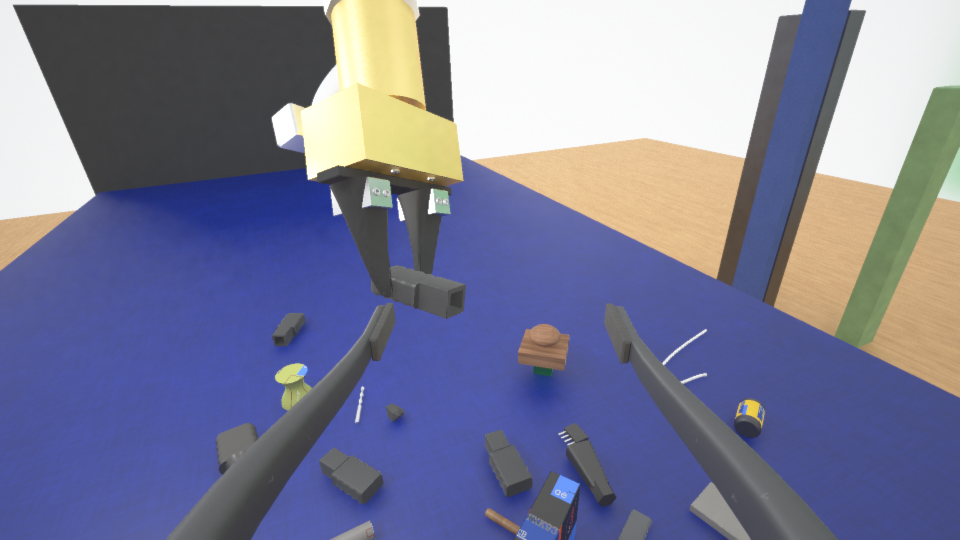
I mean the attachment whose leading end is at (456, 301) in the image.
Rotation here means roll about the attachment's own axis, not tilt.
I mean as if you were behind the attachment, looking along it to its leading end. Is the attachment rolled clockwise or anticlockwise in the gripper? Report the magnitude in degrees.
Clockwise, 7.4 deg
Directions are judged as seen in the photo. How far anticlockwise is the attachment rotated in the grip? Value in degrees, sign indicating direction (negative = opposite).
7.4
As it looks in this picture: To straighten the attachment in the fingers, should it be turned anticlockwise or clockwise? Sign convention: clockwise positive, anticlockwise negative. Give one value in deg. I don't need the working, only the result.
7.4
